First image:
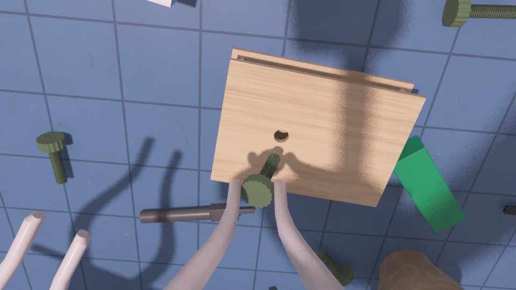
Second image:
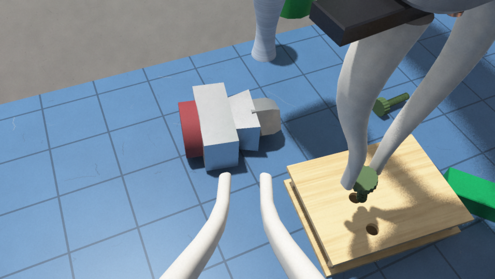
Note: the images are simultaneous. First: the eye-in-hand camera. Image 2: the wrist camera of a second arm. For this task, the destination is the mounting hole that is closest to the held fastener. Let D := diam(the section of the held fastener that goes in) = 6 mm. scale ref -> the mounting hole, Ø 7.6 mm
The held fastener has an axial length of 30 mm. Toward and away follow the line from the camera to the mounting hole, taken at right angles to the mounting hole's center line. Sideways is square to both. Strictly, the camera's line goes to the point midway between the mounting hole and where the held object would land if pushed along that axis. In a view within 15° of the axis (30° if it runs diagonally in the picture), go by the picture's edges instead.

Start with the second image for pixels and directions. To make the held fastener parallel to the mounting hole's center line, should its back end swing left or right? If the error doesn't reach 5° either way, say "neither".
right
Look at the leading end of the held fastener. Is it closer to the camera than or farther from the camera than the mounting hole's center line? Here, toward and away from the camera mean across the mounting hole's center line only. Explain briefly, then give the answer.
The second image: tip at (361, 198), mounting hole at (354, 197)
The first image: tip at (274, 158), mounting hole at (281, 136)
Let g be the gap along the axis, d the offset away from the second image's camera, and s the offset to the right in the second image
s ≈ 3.5 mm
In the second image it looks 1.6 mm out along the axis: 0.56 g + 0.83 d - 0.01 s = 1.6
In the first image it looks 10.4 mm out along the axis: 0.49 g - 0.33 d + 0.8 s = 10.4
Solving: g = 11.6 mm, d = -5.8 mm
So: closer
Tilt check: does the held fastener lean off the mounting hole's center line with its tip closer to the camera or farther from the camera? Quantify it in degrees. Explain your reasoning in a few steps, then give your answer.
If it were straight, the held fastener would be seen about 35° from end-on
It's seen about 21° from end-on
Its back end leans 35 - 21 = 14° closer to the camera, so its tip points farther from the camera
So: 14° farther
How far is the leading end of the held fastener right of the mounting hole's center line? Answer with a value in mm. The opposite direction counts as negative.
3.5
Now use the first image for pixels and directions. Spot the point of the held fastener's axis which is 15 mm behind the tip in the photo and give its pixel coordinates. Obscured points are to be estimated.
(265, 175)
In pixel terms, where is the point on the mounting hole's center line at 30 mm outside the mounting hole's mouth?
(284, 169)
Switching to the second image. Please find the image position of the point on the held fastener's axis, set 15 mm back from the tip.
(362, 188)
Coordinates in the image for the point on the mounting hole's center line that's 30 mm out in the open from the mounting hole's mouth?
(368, 170)
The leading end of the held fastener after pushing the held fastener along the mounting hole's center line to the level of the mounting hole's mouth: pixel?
(356, 207)
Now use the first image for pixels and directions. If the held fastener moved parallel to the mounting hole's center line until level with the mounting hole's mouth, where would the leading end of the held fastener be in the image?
(274, 146)
